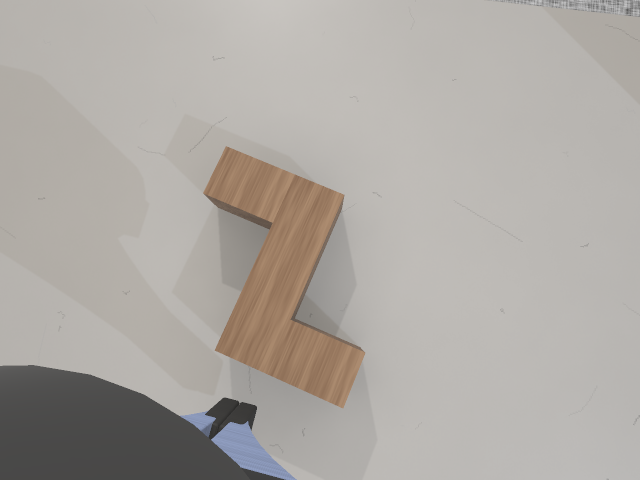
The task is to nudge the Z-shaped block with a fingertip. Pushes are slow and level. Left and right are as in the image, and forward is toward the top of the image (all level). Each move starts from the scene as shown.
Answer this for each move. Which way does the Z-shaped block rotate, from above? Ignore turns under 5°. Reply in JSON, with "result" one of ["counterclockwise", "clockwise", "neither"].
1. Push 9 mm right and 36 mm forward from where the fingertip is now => {"result": "neither"}
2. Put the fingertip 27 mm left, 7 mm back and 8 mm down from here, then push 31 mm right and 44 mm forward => {"result": "neither"}
